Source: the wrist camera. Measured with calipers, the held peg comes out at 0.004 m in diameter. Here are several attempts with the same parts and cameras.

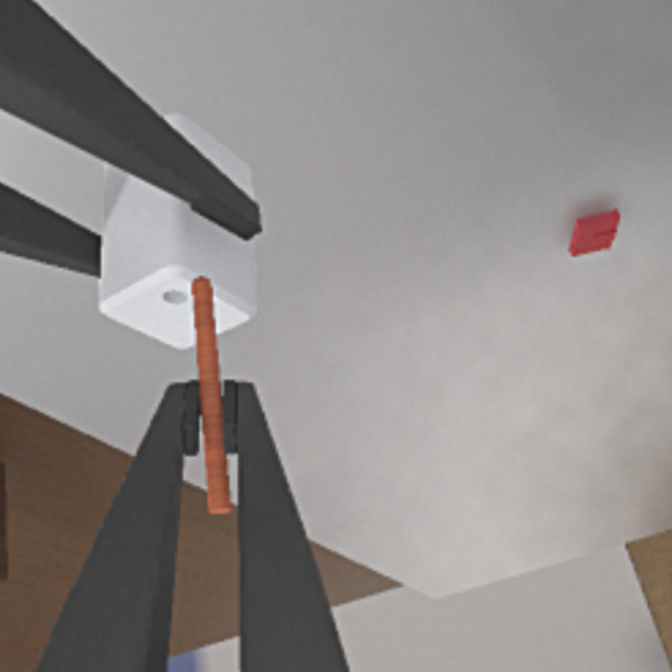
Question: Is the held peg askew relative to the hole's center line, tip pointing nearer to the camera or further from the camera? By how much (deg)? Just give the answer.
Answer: nearer, 2.4 degrees
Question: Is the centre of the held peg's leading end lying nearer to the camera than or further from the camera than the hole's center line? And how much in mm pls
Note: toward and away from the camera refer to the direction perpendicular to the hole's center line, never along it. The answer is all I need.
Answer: nearer, 10 mm
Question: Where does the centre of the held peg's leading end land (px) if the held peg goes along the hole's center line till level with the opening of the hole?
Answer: [201, 272]
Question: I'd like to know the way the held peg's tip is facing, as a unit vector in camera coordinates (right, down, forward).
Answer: [-0.13, -0.95, 0.27]

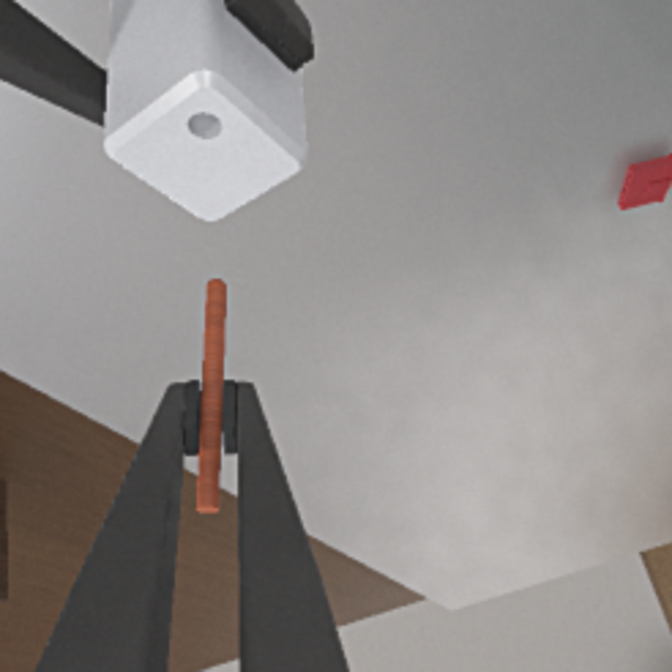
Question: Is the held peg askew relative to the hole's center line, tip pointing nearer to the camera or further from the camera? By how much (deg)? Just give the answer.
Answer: nearer, 2.5 degrees
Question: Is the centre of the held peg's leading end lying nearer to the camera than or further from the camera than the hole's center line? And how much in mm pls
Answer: further, 34 mm
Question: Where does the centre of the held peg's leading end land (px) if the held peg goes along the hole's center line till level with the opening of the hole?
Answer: [216, 260]
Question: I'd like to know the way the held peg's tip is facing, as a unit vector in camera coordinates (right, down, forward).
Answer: [-0.03, -0.95, 0.32]

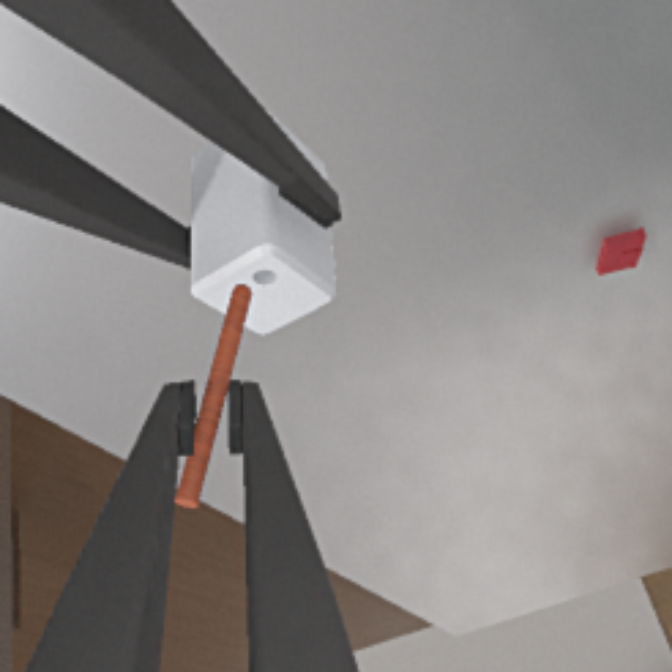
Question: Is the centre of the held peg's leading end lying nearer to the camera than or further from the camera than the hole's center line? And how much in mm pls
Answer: nearer, 10 mm
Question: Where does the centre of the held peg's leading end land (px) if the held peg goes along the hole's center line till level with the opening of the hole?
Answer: [242, 247]
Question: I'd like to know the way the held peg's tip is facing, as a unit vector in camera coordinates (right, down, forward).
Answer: [0.15, -0.90, 0.40]

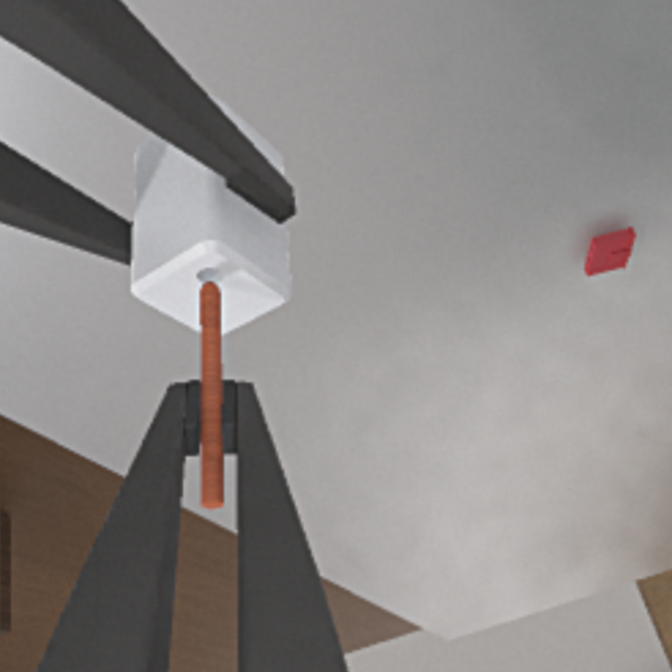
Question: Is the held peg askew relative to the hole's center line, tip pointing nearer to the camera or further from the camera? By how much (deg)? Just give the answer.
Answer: 0.0 degrees
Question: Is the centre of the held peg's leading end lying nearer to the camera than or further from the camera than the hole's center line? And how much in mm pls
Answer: 0 mm
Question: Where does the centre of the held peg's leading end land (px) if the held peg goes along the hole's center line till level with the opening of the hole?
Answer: [210, 276]
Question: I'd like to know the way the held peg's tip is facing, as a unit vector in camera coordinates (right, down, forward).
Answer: [-0.09, -0.92, 0.39]

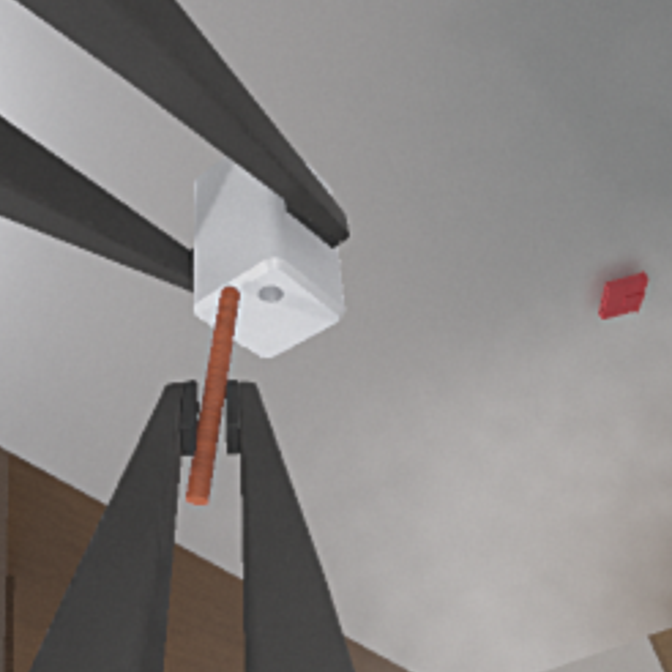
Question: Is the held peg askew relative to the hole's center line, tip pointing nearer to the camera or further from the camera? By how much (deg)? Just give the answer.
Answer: nearer, 1.9 degrees
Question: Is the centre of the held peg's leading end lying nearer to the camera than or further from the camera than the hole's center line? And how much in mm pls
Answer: nearer, 4 mm
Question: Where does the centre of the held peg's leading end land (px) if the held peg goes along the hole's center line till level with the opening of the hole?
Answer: [231, 280]
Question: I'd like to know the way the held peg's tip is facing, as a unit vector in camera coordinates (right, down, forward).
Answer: [0.05, -0.89, 0.45]

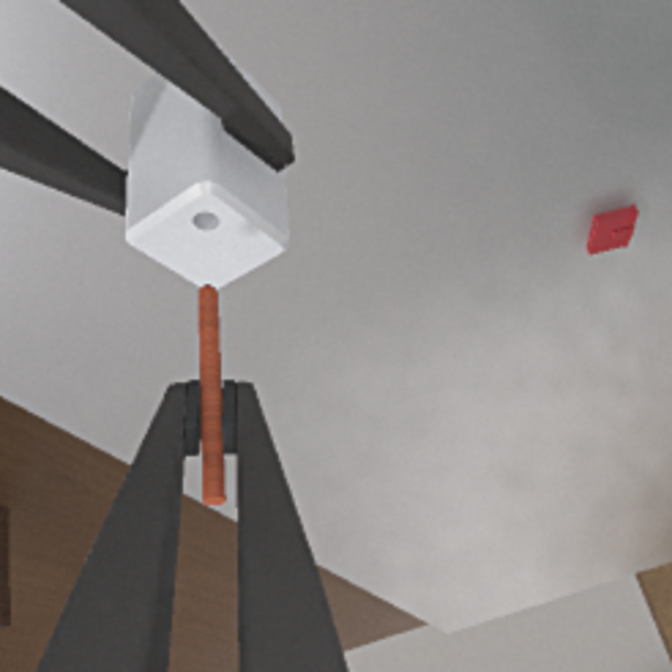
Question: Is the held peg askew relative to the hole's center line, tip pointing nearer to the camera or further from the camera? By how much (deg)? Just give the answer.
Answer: further, 3.2 degrees
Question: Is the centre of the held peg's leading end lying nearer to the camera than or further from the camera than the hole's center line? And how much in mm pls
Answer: further, 8 mm
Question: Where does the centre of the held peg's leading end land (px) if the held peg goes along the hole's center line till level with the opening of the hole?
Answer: [207, 249]
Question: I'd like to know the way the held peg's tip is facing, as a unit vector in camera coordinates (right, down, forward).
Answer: [-0.11, -0.90, 0.43]

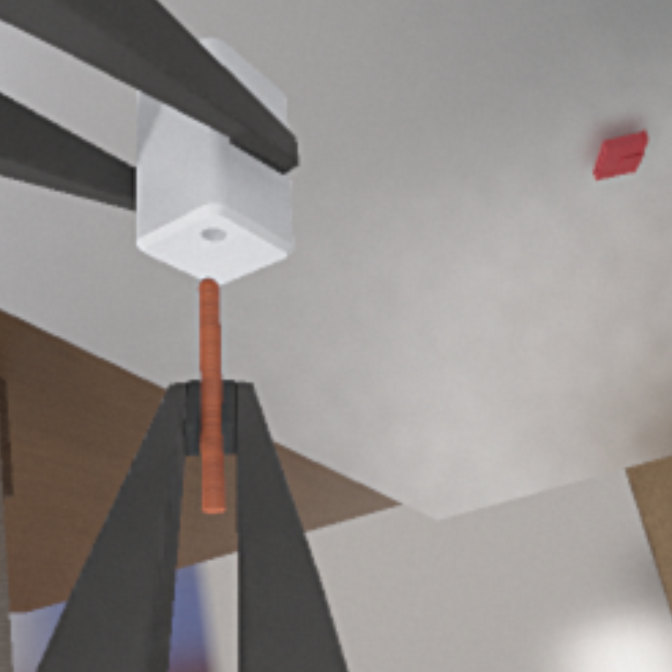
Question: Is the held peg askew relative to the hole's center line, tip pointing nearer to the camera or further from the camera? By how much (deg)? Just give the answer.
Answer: further, 5.1 degrees
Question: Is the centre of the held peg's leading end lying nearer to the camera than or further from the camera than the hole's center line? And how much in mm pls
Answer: nearer, 3 mm
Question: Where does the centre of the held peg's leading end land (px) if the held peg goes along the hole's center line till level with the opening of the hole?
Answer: [207, 226]
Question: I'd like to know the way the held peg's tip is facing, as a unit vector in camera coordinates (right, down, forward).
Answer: [-0.08, -0.95, 0.30]
